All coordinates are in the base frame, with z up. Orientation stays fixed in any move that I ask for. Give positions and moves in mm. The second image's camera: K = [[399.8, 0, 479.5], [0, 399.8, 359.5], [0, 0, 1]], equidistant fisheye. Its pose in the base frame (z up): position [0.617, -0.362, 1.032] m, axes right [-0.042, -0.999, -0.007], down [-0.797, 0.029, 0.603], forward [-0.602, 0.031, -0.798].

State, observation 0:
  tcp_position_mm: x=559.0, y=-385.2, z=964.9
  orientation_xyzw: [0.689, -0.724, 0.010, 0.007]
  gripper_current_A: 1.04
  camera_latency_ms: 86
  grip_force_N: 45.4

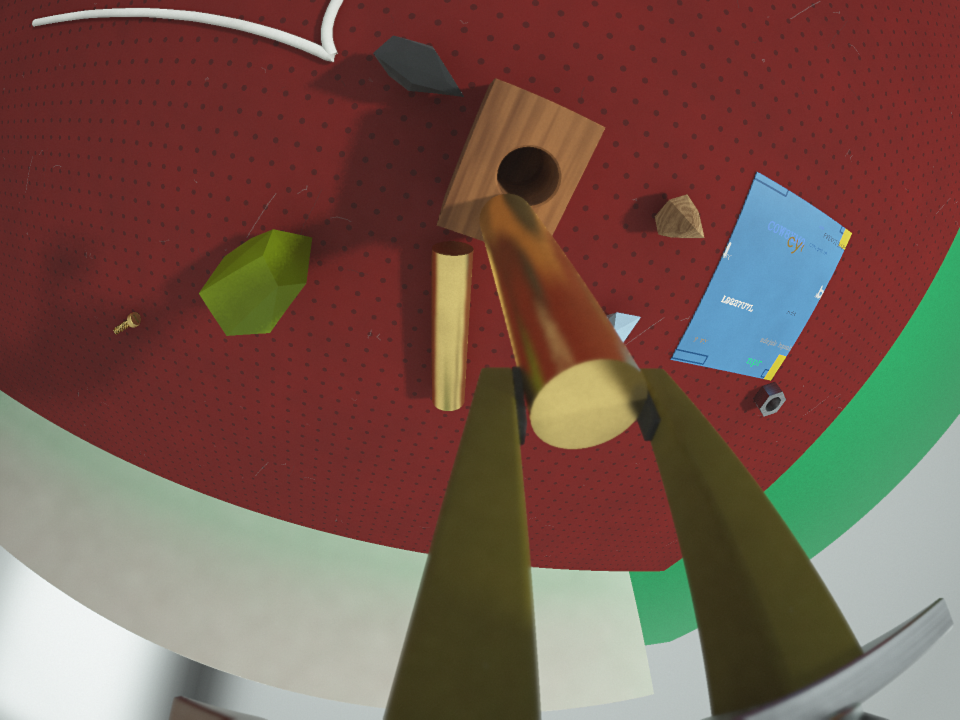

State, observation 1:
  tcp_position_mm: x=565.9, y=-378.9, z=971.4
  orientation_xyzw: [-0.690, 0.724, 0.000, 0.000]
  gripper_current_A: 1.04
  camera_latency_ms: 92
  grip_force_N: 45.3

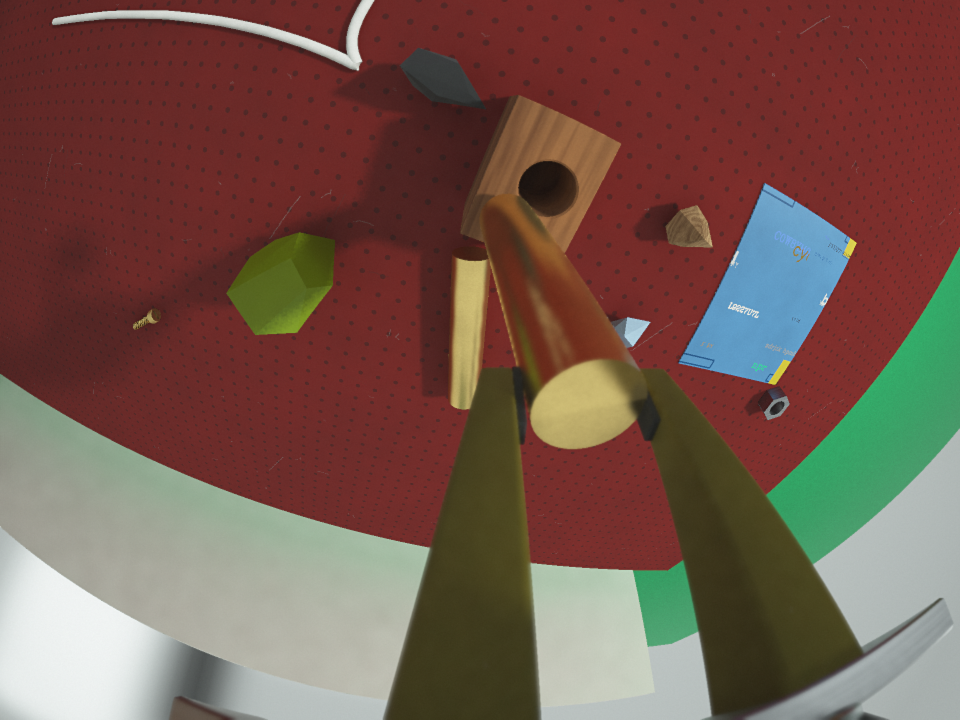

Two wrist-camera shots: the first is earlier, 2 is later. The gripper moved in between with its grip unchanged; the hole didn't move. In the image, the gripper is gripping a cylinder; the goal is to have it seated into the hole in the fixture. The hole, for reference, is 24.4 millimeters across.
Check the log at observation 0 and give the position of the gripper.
x=559.0, y=-385.2, z=964.9
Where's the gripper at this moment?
x=565.9, y=-378.9, z=971.4
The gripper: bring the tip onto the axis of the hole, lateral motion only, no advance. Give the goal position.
x=576.6, y=-396.5, z=971.4
